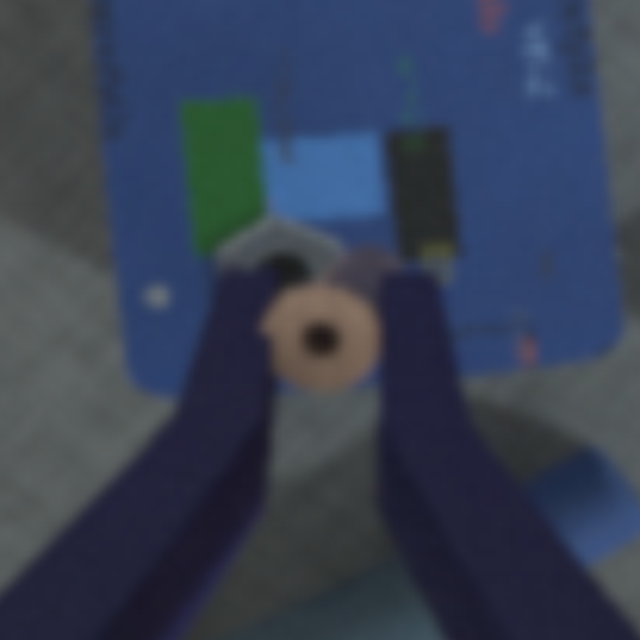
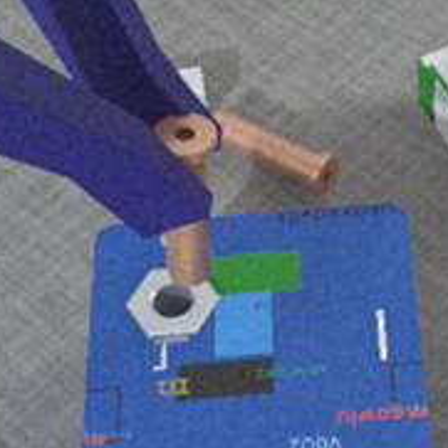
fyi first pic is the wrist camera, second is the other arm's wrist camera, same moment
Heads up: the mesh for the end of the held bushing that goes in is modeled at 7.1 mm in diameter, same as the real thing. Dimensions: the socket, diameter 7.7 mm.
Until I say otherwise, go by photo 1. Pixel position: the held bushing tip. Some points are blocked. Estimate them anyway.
(369, 276)
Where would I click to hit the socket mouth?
(281, 282)
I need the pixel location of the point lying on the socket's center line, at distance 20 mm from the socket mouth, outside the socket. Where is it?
(269, 331)
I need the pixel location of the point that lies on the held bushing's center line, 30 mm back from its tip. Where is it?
(321, 338)
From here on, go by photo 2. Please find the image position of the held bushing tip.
(189, 271)
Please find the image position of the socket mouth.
(172, 299)
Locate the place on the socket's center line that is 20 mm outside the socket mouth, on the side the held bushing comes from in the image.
(156, 230)
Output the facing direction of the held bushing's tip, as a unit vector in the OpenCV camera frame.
[-0.08, 0.75, 0.66]
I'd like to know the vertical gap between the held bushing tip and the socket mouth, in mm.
21.8 mm
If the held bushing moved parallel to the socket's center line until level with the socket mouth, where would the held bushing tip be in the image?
(205, 345)
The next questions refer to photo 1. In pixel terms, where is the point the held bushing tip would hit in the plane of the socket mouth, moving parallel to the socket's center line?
(369, 228)
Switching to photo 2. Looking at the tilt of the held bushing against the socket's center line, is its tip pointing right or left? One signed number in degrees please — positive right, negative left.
-6.9
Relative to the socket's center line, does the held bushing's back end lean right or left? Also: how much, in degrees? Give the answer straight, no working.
right, 6.9°
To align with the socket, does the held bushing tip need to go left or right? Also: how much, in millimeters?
left, 3.8 mm
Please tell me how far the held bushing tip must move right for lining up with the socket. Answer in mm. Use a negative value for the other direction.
-3.8
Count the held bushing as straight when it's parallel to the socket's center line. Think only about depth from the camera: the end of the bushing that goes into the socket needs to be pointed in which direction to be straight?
Away from the camera
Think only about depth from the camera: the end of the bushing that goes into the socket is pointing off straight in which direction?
Toward the camera
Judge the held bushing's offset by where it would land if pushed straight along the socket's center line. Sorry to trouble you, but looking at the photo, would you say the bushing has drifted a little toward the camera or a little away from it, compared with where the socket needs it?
toward
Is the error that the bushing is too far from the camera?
No
